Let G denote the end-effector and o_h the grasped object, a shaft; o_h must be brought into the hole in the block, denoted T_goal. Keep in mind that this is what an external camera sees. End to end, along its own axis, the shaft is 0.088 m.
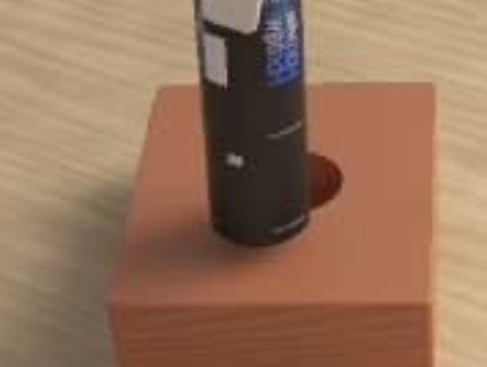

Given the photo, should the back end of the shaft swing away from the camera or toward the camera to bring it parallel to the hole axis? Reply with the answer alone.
toward
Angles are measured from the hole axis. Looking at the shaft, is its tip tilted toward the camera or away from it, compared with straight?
toward
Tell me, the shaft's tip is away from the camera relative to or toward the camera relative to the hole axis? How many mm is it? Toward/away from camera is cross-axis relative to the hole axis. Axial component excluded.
toward, 20 mm
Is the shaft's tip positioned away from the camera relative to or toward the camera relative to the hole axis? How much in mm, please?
toward, 20 mm
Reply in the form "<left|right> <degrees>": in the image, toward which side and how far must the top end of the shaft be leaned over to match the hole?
left 2
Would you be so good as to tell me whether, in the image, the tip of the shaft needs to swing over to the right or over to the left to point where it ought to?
It needs to swing 2° over to the right.
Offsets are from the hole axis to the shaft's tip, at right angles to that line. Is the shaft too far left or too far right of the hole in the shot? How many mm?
Left, 10 mm
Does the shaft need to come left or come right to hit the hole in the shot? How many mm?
Right, 10 mm
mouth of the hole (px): (292, 181)
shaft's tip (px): (260, 221)
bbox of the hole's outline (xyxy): [242, 151, 342, 213]
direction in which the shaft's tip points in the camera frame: [0.00, 0.85, 0.52]
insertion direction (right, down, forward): [0.03, 0.80, 0.60]
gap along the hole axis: 3 mm
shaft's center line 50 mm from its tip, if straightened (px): (245, 72)
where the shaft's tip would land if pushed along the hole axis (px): (261, 228)
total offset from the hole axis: 22 mm
